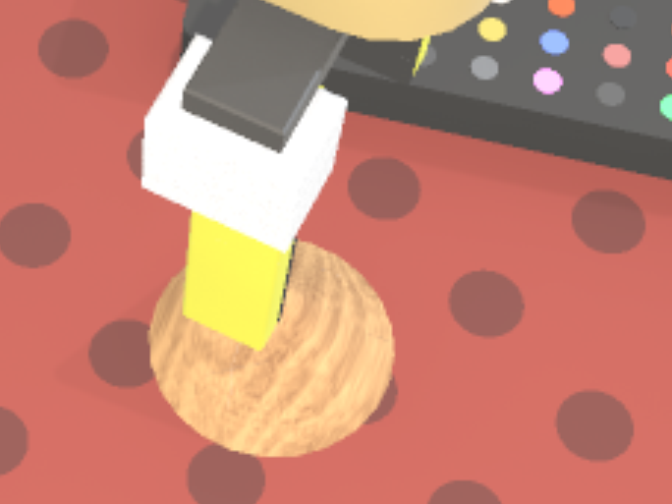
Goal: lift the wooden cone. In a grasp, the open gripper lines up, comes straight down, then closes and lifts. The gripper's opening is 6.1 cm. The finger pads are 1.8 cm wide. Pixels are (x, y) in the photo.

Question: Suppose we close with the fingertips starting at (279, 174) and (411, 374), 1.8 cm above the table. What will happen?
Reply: A finger catches its edge, and pushes it aside.
